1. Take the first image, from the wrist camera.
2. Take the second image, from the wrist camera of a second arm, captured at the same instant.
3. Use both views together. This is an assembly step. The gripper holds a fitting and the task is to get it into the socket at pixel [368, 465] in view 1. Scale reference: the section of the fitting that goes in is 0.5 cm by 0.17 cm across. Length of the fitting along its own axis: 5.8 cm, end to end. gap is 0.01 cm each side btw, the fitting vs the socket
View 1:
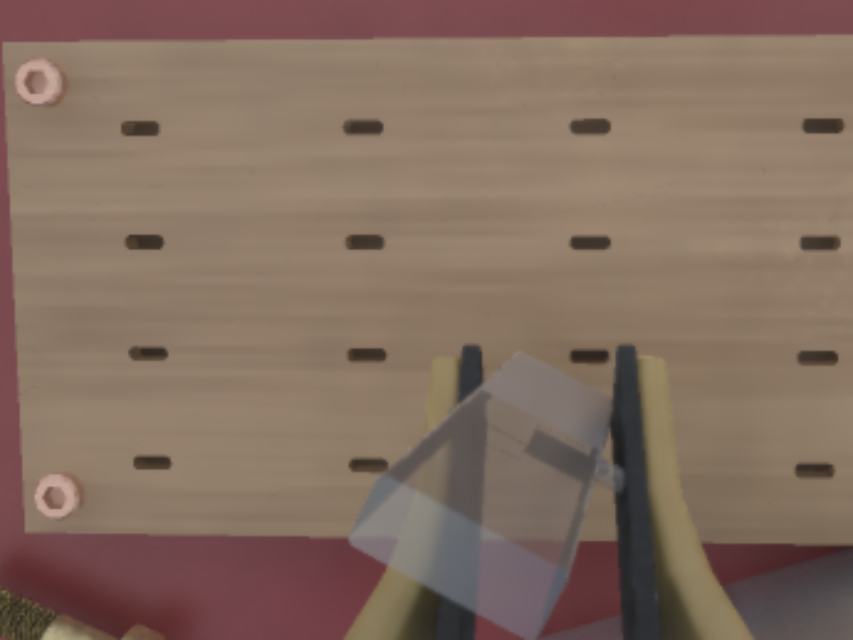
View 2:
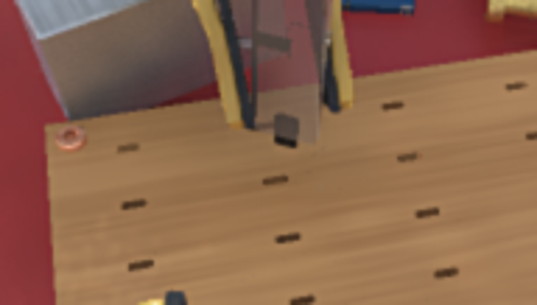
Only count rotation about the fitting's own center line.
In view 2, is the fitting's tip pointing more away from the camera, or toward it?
away

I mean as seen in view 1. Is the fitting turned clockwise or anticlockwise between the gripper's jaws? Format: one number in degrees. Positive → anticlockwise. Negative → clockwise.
-26

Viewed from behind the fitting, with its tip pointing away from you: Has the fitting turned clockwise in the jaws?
yes
